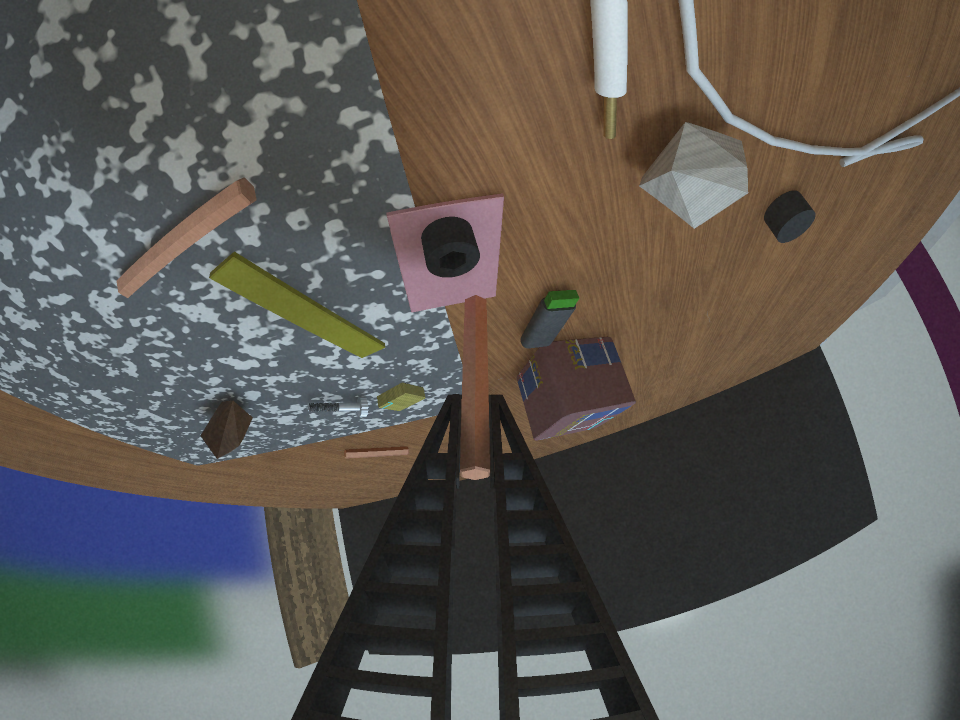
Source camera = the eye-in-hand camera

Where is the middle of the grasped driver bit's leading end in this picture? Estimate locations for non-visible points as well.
(475, 303)
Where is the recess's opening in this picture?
(453, 261)
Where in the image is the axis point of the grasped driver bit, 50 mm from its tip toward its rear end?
(475, 411)
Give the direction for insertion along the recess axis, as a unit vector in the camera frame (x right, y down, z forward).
[-0.23, -0.89, 0.40]
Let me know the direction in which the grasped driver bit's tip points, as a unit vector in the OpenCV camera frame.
[0.00, -0.77, 0.63]
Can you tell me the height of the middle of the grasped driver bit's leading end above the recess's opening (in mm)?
3.3 mm
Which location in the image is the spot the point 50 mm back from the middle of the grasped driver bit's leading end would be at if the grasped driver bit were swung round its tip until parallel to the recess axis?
(507, 423)
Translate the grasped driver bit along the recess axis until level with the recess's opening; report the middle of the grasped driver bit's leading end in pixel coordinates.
(473, 296)
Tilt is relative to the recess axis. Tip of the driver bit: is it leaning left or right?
Right.
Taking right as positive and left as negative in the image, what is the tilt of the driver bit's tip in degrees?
11°
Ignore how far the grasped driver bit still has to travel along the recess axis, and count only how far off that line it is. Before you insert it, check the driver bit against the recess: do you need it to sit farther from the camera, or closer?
Closer
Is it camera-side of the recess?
No.
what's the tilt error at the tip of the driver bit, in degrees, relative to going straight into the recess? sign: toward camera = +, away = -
-17°
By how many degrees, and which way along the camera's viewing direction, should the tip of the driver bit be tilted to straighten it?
17° toward the camera
